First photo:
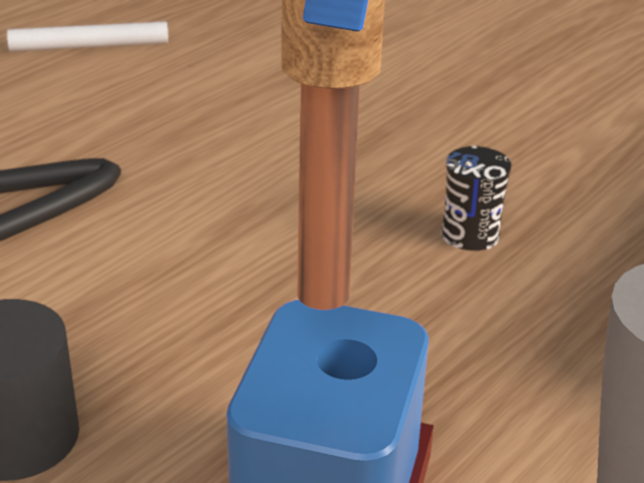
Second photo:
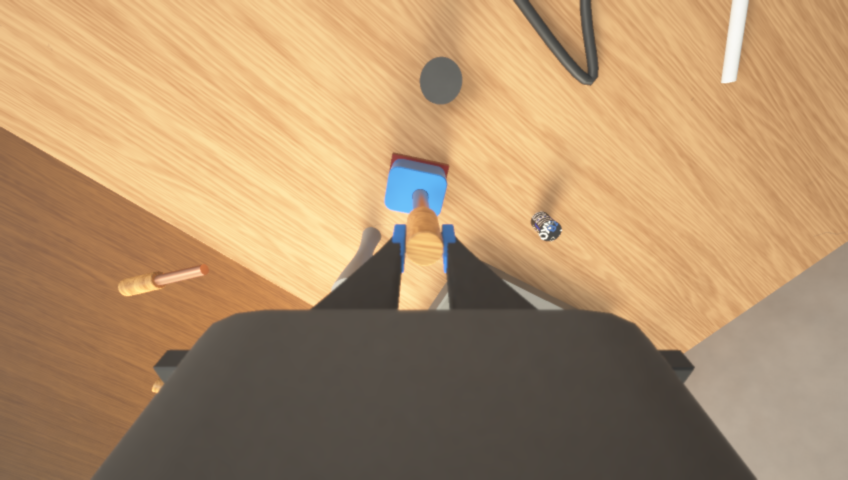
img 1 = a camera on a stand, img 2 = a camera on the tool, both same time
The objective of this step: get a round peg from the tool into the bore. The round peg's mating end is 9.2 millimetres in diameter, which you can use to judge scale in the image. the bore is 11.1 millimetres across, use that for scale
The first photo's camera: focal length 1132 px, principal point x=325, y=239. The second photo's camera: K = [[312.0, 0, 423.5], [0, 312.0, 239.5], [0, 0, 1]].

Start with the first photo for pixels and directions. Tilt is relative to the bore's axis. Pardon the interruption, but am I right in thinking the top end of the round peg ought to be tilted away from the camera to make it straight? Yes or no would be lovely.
No

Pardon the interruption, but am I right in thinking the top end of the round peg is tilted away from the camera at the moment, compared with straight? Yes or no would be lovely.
Yes

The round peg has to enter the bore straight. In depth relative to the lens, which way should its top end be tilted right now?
Toward the lens

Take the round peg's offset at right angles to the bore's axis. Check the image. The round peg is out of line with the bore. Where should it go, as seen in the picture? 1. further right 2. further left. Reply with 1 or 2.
1

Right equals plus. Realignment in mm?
4.5 mm

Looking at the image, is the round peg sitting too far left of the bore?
Yes
